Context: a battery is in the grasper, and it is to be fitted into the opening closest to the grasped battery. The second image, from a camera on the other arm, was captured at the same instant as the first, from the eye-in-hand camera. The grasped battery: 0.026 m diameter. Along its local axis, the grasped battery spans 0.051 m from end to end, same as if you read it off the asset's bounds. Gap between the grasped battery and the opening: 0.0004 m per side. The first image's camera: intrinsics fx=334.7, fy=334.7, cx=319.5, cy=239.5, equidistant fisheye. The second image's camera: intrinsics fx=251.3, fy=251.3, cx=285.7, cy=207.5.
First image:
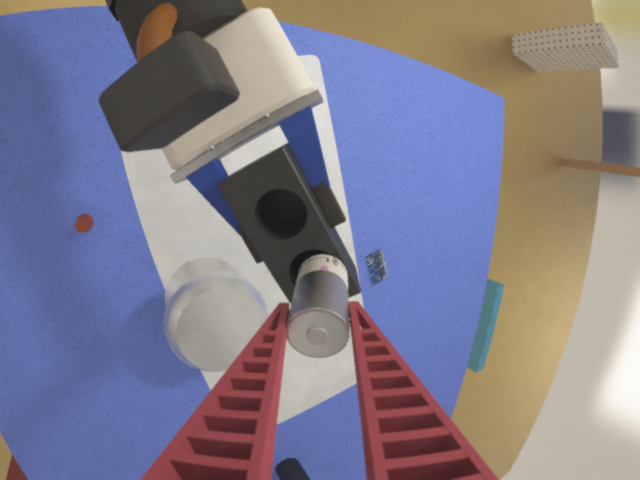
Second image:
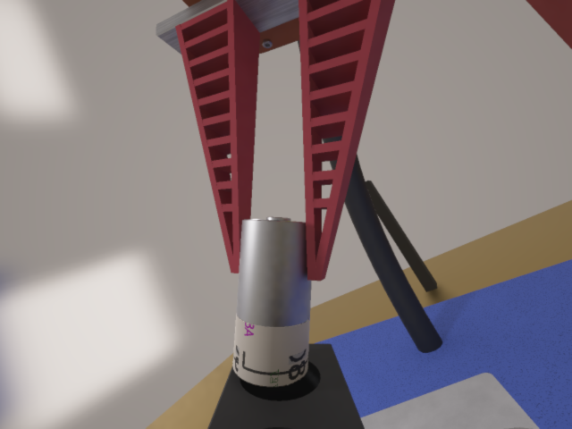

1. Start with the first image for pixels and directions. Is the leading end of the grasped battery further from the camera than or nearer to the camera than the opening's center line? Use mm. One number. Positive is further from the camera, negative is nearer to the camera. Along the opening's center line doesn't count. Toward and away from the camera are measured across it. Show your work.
The first image: tip at [322, 276], opening at [314, 272]
The second image: tip at [270, 364], opening at [280, 374]
Let g be the gap along the axis, d the offset away from the first image's camera, and s the offset to the right in the first image
s ≈ 4.8 mm
In the first image it looks 1.9 mm out along the axis: 0.45 g + 0.89 d - 0.03 s = 1.9
In the second image it looks 2.9 mm out along the axis: 0.88 g + 0.42 d + 0.23 s = 2.9
Solving: g = 1.2 mm, d = 1.7 mm
Answer: 1.7
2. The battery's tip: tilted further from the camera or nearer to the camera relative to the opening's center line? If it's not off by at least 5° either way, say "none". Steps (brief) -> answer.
If it were straight, the battery would be seen about 28° from end-on
It's seen about 29° from end-on
Its rear end leans 29 - 28 = 1° further from the camera, so its tip points nearer to the camera
Answer: none
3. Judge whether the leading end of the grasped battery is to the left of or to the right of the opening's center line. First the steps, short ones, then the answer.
Tip at [322, 276], opening at [314, 272]
Gap along the axis ≈ 1.3 mm
Pushed straight in, it lands at [322, 275]
Its miss has a component of 8.9 px to the right
Scale that way ≈ 1.87 px/mm
Offset = 8.9 / 1.87 = 4.8 mm
Answer: right
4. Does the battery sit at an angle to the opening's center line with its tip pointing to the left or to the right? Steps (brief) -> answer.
Tip at [322, 276]
50 mm back along its center line: [317, 335]
If it were straight, that would be at [323, 333]
The difference has a component of 6.5 px to the left
At about 2.49 px/mm, that's 6.5 / 2.49 = 2.6 mm
Its rear end leans asin(2.6 / 50) = 3° that way, so its tip points to the right
Answer: right
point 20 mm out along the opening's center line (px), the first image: [313, 291]
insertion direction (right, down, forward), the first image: [0.00, -0.37, 0.93]
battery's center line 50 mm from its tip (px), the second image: [278, 221]
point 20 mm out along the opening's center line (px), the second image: [280, 312]
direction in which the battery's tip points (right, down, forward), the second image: [-0.05, 1.00, -0.08]
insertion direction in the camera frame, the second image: [0.00, 1.00, -0.09]
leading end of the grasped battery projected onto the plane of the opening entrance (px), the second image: [270, 368]
